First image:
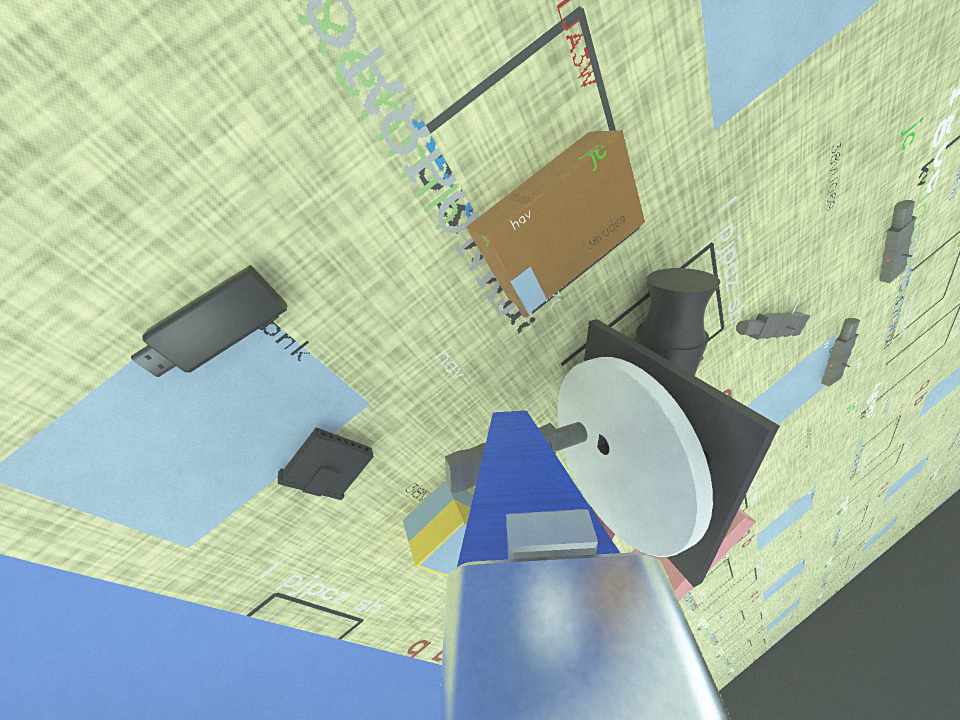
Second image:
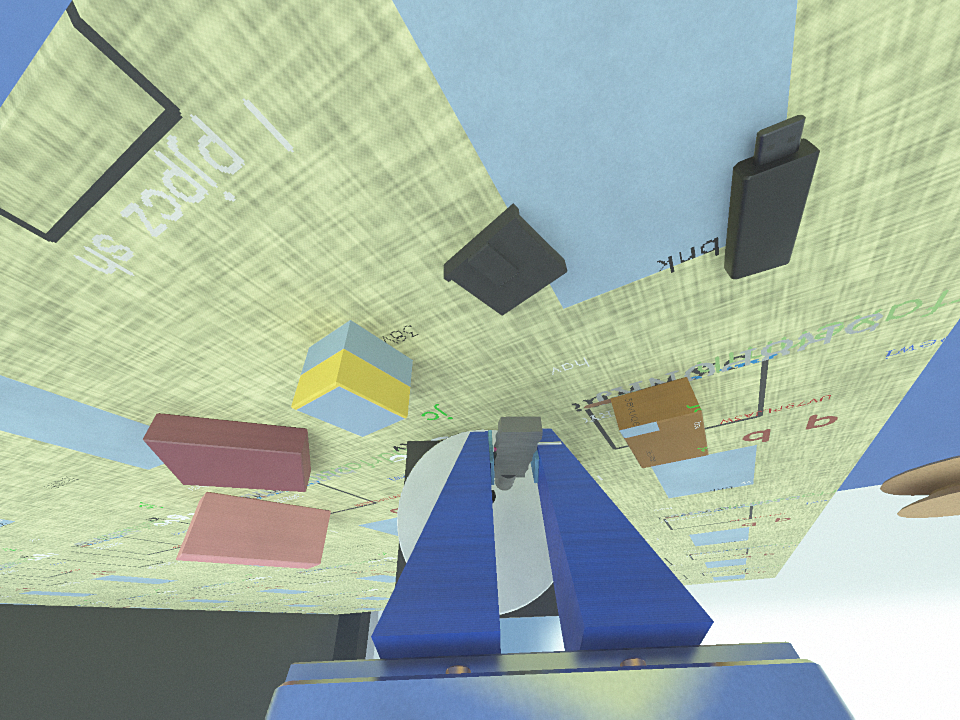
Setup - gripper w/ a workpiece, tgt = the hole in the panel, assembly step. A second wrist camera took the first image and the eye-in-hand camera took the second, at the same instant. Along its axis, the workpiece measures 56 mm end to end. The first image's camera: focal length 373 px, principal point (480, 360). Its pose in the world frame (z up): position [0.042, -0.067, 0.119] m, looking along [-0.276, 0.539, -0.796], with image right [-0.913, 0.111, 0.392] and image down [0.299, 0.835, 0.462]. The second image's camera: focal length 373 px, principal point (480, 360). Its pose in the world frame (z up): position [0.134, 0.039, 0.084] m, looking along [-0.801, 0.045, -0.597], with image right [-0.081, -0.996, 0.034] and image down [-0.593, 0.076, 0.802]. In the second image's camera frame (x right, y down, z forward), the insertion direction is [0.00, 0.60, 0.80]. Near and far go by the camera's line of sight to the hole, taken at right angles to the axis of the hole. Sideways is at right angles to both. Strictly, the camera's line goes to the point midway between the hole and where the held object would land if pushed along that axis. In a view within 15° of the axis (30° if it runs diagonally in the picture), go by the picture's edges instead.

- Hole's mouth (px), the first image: (602, 444)
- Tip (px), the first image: (581, 431)
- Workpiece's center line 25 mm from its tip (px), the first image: (525, 449)
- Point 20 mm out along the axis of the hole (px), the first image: (560, 460)
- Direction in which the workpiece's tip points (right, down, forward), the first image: [0.91, -0.20, 0.36]
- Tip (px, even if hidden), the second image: (504, 481)
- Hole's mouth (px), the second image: (486, 495)
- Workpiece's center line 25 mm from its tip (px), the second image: (510, 460)
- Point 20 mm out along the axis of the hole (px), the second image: (487, 480)
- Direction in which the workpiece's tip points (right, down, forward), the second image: [-0.05, 0.58, 0.81]
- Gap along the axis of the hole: 8.9 mm
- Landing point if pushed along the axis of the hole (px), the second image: (502, 488)
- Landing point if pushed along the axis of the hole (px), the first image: (599, 425)
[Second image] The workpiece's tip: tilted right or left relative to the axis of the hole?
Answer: Left
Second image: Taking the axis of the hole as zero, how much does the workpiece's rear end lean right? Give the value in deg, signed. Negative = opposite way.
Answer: 3
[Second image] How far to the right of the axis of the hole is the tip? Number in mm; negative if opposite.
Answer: 7.1
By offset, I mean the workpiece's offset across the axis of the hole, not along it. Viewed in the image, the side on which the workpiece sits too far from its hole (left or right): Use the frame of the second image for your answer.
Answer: Right
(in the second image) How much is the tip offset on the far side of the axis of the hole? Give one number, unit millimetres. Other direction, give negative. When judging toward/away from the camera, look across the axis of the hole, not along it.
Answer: 4.5
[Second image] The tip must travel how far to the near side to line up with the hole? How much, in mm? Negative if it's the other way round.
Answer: 4.5
